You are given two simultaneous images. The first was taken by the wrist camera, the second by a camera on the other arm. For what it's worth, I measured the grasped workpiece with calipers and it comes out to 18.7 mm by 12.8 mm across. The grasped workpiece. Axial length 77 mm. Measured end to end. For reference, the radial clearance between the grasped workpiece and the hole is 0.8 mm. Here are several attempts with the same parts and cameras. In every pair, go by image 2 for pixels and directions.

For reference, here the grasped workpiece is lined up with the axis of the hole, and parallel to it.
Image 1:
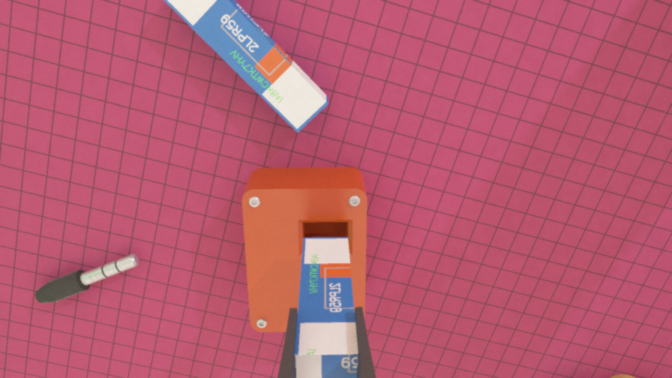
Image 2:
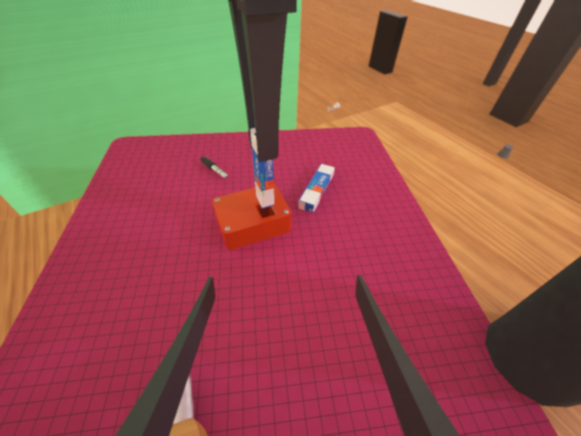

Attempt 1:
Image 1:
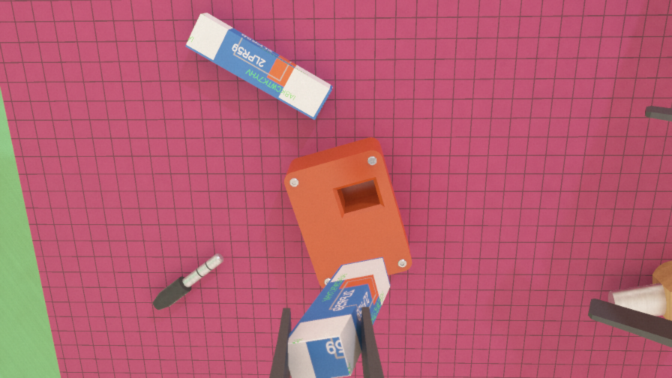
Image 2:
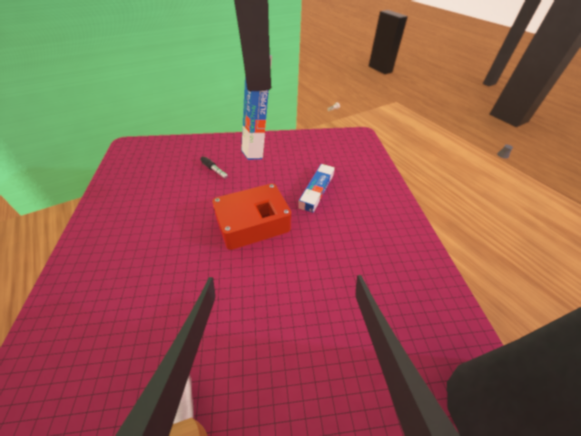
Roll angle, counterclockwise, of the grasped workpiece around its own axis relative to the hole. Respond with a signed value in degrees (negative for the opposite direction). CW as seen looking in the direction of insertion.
0
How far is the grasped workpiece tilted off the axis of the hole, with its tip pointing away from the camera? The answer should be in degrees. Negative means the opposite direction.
-12
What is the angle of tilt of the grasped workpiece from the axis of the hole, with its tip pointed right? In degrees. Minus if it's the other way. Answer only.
-8
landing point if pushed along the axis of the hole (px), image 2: (256, 211)
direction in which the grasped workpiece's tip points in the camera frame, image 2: [-0.14, 0.82, 0.56]
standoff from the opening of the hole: 69.6 mm

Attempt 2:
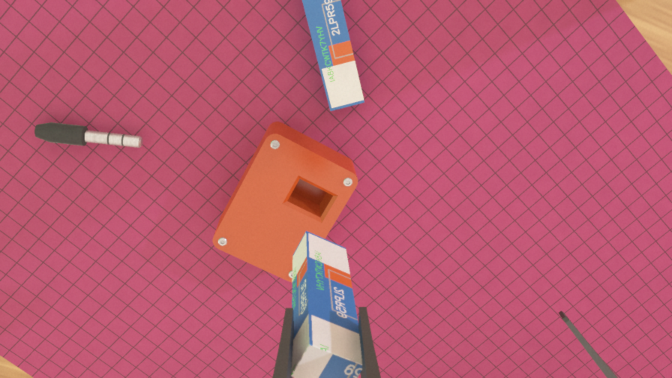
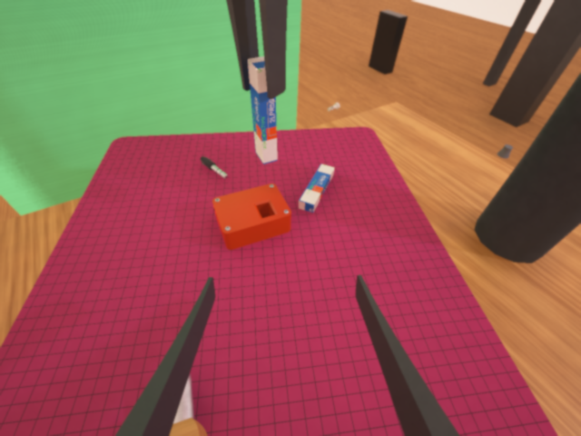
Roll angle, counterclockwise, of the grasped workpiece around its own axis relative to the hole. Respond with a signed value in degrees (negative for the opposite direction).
2
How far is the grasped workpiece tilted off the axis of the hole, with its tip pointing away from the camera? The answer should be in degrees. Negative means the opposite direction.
1
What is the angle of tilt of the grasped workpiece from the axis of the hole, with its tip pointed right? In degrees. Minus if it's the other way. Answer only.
1
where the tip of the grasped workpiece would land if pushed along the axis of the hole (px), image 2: (268, 209)
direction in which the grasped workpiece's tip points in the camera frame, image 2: [-0.02, 0.66, 0.75]
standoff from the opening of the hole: 65.9 mm

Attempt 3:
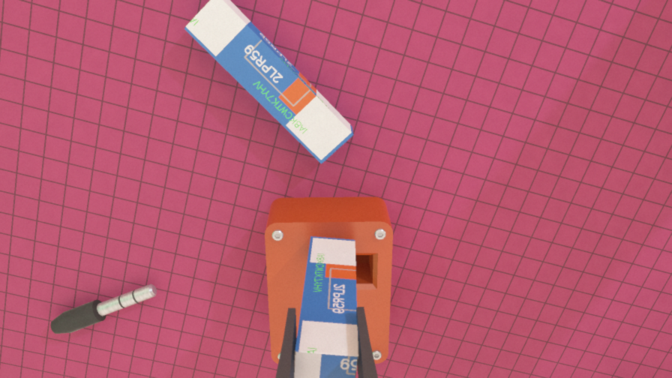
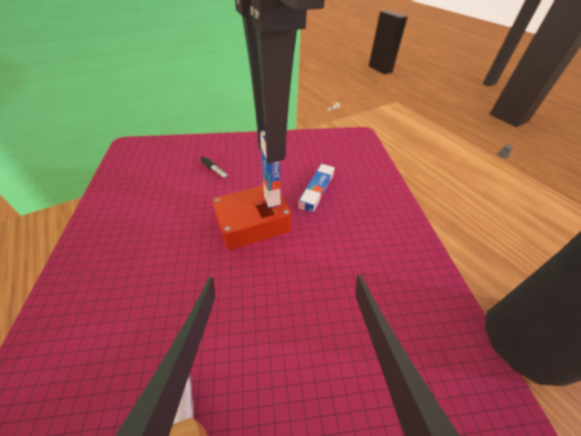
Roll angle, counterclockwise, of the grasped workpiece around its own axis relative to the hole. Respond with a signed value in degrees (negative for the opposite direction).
-5
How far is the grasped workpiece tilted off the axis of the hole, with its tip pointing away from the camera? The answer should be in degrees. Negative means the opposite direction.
-2
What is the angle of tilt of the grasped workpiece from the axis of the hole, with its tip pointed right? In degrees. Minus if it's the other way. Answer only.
0
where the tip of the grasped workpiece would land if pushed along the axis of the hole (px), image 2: (272, 201)
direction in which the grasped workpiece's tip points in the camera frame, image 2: [-0.02, 0.70, 0.71]
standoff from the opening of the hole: 0.5 mm

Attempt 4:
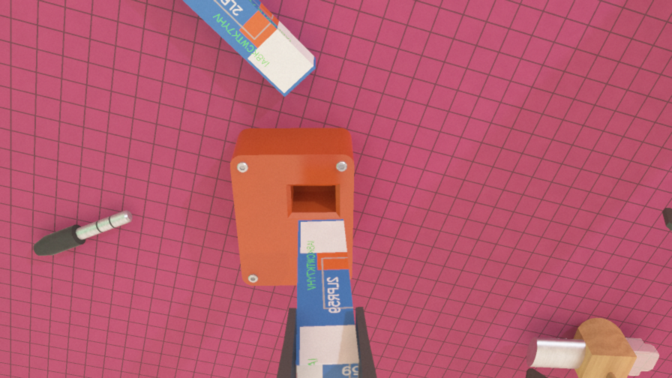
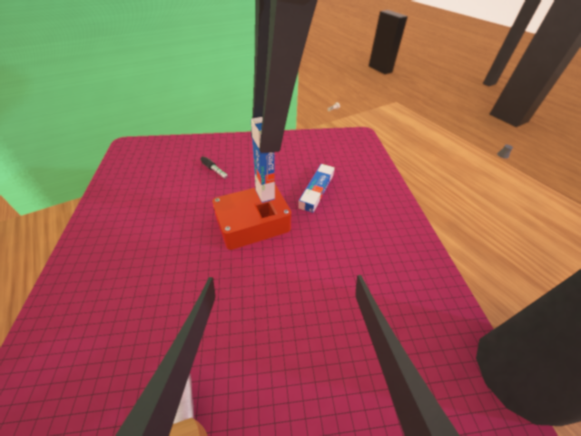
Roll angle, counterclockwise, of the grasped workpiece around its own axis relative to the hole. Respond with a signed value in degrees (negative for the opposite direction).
0
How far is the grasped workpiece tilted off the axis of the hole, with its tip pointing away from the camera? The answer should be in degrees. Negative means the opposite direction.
1
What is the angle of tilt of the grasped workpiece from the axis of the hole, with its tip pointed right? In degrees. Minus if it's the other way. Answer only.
-1
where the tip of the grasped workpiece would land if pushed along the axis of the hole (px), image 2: (265, 211)
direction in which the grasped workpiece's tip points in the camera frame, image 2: [-0.04, 0.66, 0.75]
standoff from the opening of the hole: 23.0 mm
